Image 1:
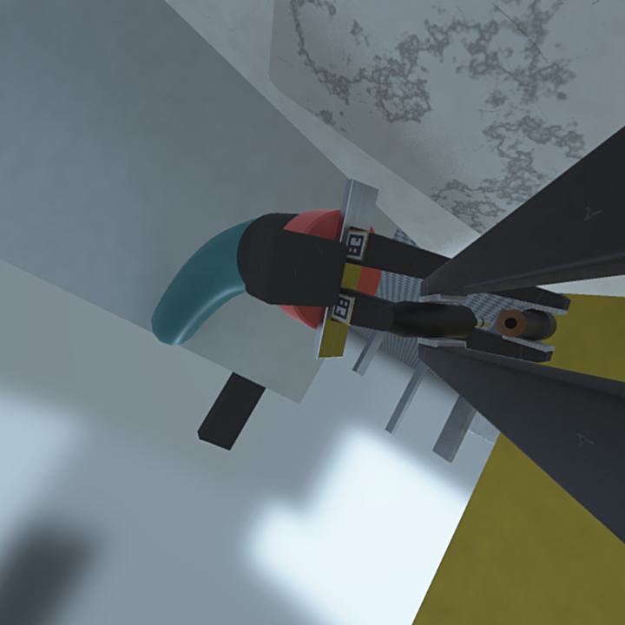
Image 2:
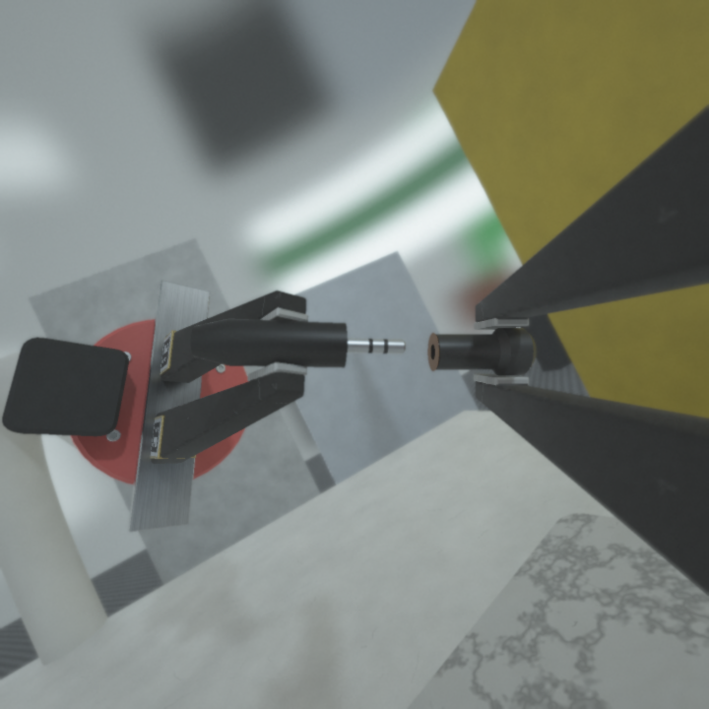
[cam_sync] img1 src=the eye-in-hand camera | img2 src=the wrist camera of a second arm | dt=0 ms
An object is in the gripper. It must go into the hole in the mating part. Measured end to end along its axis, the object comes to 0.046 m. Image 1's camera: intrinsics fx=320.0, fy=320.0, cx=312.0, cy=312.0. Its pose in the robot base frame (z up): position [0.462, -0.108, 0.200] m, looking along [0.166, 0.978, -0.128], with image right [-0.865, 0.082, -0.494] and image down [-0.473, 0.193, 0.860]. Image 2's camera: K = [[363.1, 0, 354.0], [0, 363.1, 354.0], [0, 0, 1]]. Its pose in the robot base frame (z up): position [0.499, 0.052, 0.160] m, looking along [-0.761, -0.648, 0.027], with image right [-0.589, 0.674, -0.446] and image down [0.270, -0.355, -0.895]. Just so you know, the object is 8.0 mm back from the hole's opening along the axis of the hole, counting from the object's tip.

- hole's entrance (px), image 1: [510, 323]
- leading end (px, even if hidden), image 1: [486, 322]
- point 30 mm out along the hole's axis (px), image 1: [461, 320]
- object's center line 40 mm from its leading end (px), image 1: [401, 319]
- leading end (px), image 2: [404, 346]
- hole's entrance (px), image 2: [433, 352]
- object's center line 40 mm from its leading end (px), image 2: [226, 342]
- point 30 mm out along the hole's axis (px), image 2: [310, 352]
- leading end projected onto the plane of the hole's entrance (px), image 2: [437, 346]
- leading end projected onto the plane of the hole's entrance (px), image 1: [498, 323]
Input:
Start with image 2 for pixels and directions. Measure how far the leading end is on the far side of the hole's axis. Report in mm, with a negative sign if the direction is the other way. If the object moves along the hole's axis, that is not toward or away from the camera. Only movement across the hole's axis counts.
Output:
-4
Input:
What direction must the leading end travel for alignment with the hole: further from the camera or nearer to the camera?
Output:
further
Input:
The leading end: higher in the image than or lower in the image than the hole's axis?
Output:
higher
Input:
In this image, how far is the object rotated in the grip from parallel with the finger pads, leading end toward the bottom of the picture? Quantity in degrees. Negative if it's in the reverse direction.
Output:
0
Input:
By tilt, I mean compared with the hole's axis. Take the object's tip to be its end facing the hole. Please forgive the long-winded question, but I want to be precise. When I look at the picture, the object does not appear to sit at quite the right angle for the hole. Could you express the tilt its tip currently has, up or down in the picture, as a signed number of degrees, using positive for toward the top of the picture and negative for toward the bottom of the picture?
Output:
-2°
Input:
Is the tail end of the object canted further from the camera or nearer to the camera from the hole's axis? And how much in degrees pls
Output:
nearer, 4°
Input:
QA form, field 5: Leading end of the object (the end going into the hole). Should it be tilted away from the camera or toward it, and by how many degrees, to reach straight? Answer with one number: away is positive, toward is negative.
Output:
-4°
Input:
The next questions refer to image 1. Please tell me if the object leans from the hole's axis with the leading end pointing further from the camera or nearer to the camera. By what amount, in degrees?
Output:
nearer, 4°
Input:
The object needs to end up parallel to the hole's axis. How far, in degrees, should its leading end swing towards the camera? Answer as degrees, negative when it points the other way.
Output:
-4
